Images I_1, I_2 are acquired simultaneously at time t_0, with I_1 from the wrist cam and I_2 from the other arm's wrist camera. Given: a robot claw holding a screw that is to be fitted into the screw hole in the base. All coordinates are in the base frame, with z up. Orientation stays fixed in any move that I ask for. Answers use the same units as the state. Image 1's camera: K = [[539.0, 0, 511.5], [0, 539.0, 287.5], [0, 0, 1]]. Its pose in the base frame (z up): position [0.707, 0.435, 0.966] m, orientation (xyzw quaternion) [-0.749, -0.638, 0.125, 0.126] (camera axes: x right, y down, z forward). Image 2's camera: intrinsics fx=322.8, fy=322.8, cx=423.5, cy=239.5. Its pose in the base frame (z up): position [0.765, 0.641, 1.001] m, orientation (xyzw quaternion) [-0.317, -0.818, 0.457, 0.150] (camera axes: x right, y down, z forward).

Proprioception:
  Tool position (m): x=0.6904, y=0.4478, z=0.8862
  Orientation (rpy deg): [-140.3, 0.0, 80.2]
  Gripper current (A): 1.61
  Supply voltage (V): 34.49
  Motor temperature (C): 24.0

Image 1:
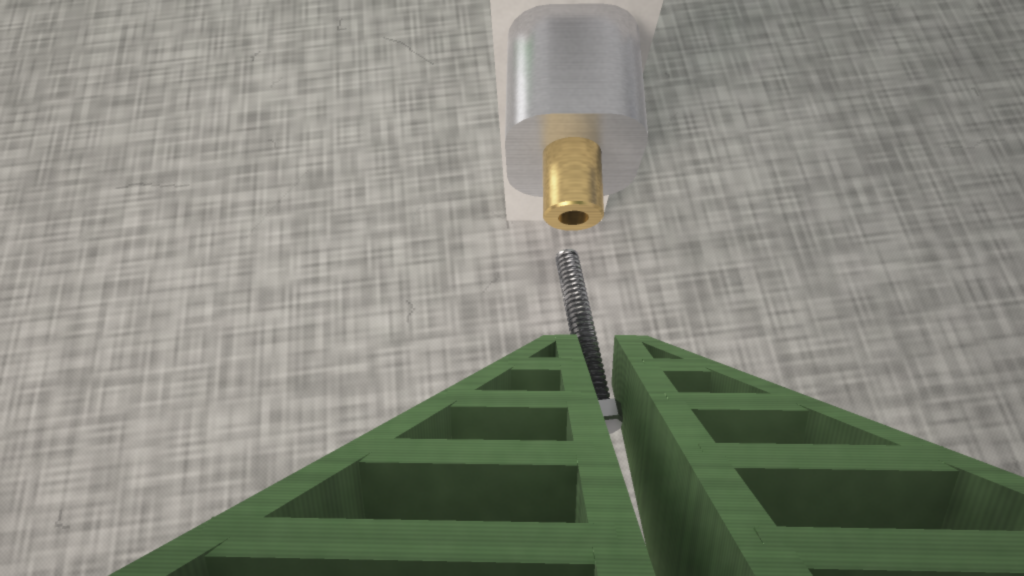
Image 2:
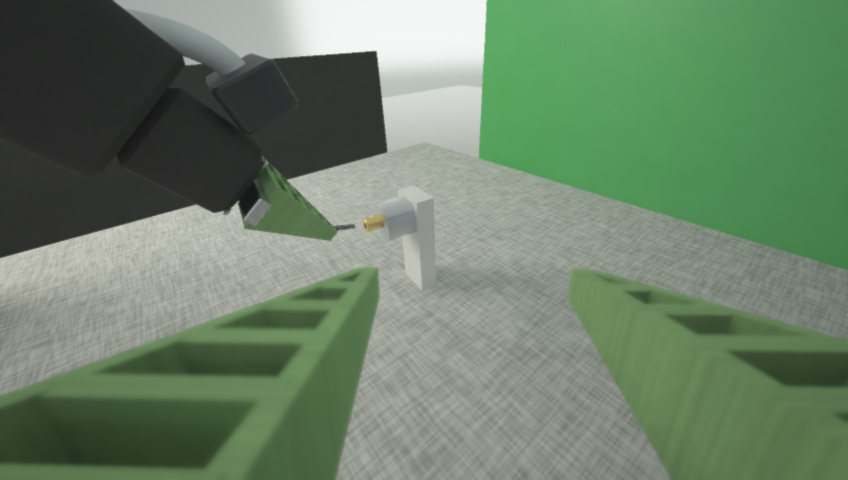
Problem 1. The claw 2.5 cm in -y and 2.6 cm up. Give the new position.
x=0.6904, y=0.4228, z=0.9122

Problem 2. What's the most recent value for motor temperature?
24.0 C

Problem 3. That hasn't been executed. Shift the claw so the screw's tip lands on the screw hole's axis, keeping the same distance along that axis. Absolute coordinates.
x=0.6906, y=0.4492, z=0.8847
